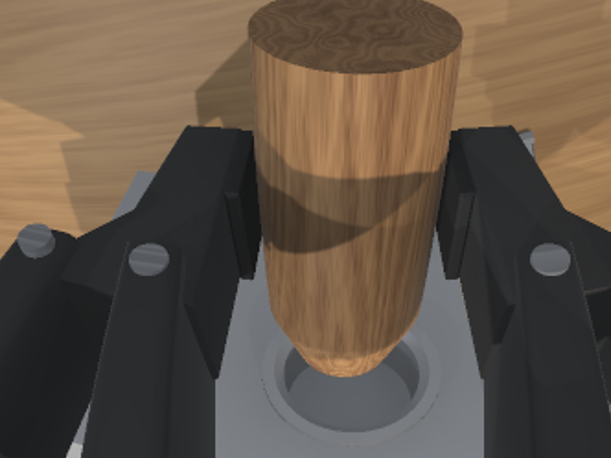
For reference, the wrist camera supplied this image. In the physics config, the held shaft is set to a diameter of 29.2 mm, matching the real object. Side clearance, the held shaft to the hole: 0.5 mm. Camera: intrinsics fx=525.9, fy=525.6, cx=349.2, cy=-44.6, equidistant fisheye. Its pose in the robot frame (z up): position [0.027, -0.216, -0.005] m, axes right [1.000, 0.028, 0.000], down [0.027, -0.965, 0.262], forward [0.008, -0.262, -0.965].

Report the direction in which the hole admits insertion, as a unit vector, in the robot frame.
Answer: [0.00, -1.00, 0.00]
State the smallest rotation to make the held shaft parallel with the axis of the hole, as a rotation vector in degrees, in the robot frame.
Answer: [0, 0, 0]
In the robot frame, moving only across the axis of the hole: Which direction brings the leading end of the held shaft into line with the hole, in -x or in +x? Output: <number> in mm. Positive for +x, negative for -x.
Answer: +2.1
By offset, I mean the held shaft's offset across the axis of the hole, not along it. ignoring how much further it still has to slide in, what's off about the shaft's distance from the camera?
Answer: it's too far
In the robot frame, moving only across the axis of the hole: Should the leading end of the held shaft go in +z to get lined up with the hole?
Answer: yes
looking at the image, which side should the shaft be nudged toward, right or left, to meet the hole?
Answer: right
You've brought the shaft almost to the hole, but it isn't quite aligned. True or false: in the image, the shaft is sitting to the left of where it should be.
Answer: True
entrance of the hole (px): (352, 367)
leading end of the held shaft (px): (343, 340)
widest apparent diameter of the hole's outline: 137 px
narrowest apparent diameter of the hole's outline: 106 px
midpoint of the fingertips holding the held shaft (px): (349, 176)
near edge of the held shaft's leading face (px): (341, 376)
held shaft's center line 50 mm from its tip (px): (350, 168)
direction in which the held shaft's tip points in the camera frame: [-0.03, 0.96, 0.26]
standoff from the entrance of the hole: 8.2 mm
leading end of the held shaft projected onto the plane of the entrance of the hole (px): (342, 358)
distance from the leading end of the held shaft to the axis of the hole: 3.2 mm
